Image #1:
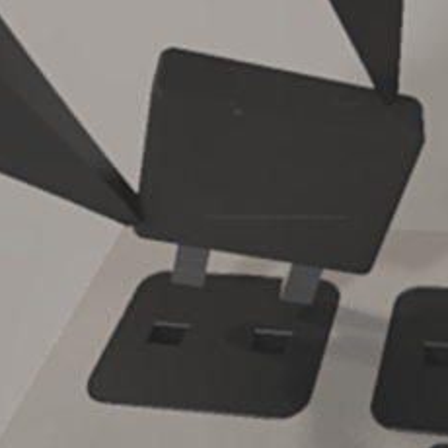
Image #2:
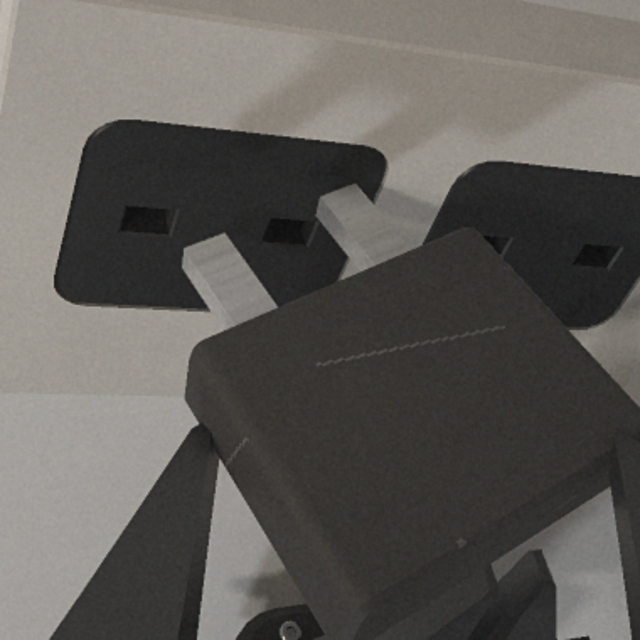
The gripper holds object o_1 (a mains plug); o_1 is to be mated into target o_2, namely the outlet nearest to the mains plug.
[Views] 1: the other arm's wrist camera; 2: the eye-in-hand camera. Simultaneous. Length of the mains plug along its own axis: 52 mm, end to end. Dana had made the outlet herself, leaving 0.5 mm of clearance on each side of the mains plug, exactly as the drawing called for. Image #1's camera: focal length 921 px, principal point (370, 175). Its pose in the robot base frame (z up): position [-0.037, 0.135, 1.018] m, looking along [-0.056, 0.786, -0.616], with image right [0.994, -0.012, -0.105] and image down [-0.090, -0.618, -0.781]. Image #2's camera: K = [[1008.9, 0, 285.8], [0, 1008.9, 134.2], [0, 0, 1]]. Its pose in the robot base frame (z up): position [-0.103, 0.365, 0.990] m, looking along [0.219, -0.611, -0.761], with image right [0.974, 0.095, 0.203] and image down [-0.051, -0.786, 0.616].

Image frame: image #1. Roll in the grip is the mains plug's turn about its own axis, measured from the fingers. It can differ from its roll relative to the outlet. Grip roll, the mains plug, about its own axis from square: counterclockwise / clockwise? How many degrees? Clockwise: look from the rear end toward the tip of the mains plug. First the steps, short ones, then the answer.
Across its tip, its midline runs from (171, 275) to (310, 298)
Square in the fingers, that would run from (171, 291) to (309, 283)
So it's rolled about 16° clockwise
So: 16 degrees clockwise
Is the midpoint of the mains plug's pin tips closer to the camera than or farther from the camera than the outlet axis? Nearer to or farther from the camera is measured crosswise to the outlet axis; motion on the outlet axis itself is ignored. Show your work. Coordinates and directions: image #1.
Image #1: tip at (242, 287), outlet at (217, 337)
Image #2: tip at (270, 221), outlet at (220, 228)
Let g be the gap along the axis, d the offset away from image #1's camera, and s the offset to the right in image #1
s ≈ 7.5 mm
In image #1 it looks 8.0 mm out along the axis: 0.7 g + 0.71 d - 0.02 s = 8.0
In image #2 it looks 0.7 mm out along the axis: 0.7 g - 0.71 d - 0.07 s = 0.7
Solving: g = 6.7 mm, d = 4.9 mm
So: Farther
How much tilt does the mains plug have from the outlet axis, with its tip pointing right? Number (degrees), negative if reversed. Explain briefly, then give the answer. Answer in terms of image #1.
Tip at (242, 287)
50 mm back along its center line: (292, 102)
If it were straight, that would be at (185, 77)
The difference has a component of 92.9 px right
At about 6.01 px/mm, that's 92.9 / 6.01 = 15.5 mm
Its rear end leans asin(15.5 / 50) = 18° that way, so its tip points left
So: -18
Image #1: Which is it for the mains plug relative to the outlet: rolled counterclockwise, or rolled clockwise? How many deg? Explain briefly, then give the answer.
Across its tip, its midline runs from (171, 275) to (310, 298)
Matched to the outlet, that would run from (175, 265) to (308, 309)
So it's rolled about 12° counterclockwise
So: 12 degrees counterclockwise
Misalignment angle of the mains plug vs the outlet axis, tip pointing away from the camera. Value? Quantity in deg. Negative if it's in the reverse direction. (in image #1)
+13
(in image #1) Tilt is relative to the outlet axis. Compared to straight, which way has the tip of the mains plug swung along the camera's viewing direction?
Away from the camera
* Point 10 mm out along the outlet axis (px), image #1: (207, 303)
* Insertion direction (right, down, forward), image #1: [0.11, 0.78, 0.62]
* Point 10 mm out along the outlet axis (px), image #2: (231, 276)
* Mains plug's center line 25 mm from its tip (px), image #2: (371, 355)
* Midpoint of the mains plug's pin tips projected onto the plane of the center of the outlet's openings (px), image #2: (261, 190)
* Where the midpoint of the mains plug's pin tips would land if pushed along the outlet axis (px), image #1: (248, 309)
